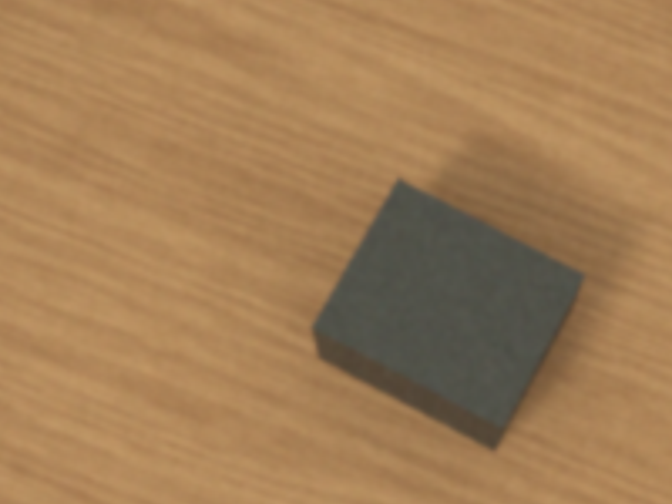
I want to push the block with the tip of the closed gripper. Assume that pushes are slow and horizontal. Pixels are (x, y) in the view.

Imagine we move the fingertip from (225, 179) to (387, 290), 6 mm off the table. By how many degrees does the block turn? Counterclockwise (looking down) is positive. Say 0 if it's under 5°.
0
